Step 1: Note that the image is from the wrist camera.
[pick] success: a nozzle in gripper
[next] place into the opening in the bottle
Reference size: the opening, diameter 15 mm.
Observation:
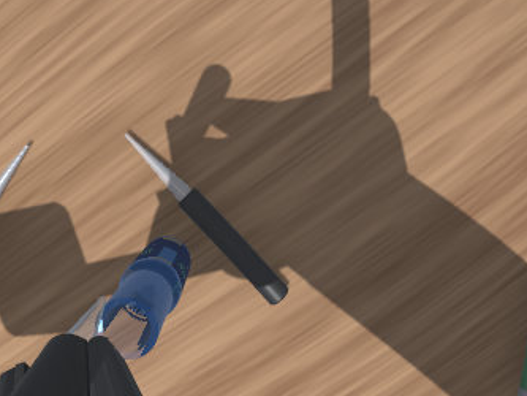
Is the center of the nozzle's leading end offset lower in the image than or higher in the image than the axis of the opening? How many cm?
higher, 1.1 cm

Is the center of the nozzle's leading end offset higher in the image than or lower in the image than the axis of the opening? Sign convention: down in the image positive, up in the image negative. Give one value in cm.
-1.1

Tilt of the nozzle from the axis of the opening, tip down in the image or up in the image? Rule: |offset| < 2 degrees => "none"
up

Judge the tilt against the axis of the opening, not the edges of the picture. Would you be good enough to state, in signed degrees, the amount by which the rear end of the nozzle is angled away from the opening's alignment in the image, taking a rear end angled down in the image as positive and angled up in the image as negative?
+4°
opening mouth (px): [126, 329]
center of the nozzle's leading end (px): [103, 298]
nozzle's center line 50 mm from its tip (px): [59, 375]
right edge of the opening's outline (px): [151, 331]
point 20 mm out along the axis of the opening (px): [113, 350]
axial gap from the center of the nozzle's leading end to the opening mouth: 0.6 cm
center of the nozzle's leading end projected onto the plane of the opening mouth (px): [108, 293]
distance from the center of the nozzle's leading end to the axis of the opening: 1.2 cm
